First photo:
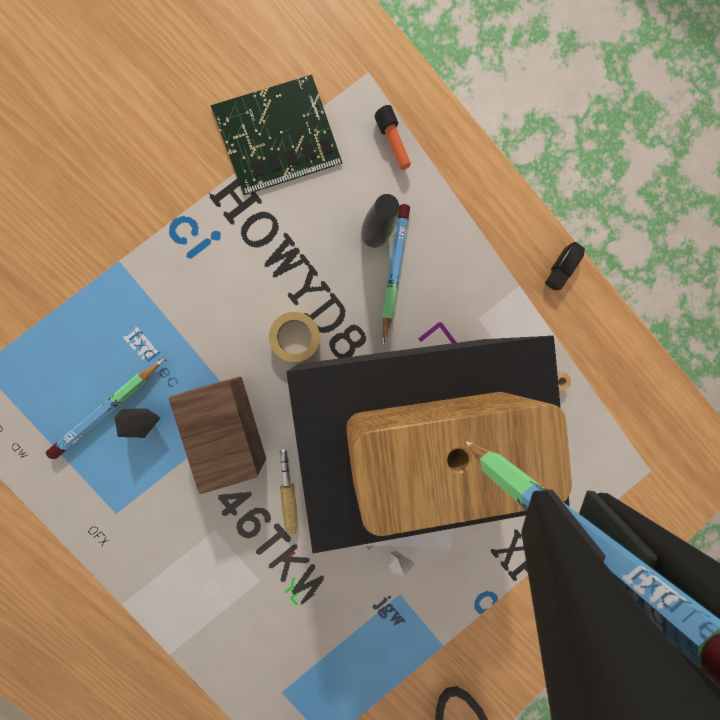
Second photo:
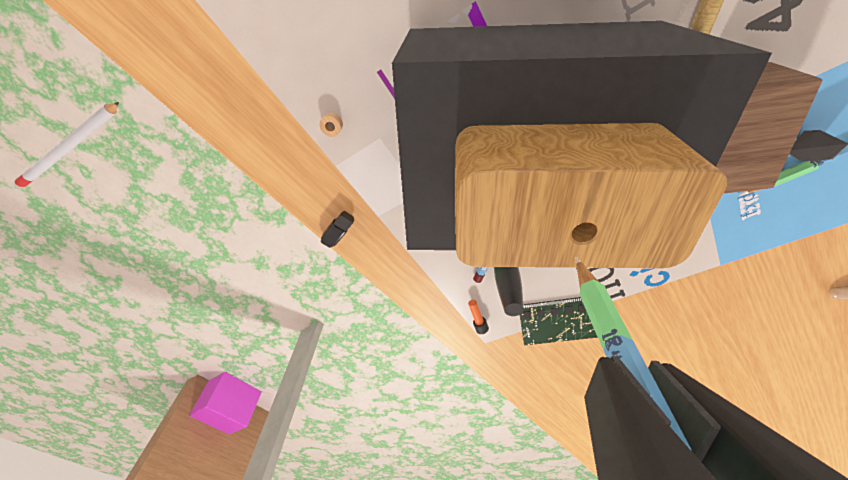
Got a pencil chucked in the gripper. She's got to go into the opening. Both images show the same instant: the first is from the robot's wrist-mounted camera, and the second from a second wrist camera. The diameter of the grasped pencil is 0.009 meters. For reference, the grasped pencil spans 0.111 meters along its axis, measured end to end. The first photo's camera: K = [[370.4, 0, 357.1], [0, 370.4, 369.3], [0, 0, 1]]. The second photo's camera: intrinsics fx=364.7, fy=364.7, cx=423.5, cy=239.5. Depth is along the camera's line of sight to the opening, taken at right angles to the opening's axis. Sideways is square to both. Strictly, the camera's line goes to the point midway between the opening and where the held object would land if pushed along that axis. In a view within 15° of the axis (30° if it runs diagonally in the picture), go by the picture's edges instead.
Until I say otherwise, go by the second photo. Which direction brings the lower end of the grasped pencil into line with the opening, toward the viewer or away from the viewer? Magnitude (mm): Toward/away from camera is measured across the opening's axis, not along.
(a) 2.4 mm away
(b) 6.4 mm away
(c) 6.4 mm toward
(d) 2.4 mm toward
c

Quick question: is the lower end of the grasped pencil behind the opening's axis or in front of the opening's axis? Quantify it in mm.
6.4 mm behind

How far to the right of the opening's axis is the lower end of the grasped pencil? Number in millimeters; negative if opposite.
-6.9

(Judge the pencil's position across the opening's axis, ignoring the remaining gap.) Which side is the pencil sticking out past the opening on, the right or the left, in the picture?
left

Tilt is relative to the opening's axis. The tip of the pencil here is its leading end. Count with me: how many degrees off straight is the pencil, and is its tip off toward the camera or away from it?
6 degrees, away from the camera.

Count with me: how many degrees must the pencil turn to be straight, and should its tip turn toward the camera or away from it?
6 degrees, toward the camera.

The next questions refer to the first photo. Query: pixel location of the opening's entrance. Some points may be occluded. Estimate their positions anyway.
(458, 460)

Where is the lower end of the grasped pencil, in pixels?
(466, 442)

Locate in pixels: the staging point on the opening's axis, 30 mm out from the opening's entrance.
(489, 485)

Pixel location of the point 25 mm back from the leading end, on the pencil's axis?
(495, 466)

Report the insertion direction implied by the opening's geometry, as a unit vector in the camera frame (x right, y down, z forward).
[-0.10, -0.06, 0.99]

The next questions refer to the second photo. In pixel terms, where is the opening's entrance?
(585, 233)

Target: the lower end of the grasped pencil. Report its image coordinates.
(576, 257)

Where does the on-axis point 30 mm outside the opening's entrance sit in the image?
(610, 285)

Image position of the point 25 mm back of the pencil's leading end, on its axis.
(594, 296)

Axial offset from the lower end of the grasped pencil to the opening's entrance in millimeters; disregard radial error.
4.4 mm

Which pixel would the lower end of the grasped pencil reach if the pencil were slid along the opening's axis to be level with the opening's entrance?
(573, 250)

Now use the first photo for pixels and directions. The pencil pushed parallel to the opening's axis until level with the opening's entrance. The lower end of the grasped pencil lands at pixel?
(462, 439)
